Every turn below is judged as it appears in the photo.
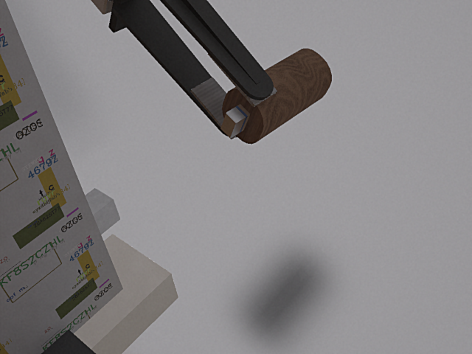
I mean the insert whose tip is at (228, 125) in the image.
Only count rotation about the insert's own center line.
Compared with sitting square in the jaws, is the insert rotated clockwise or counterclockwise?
Counterclockwise
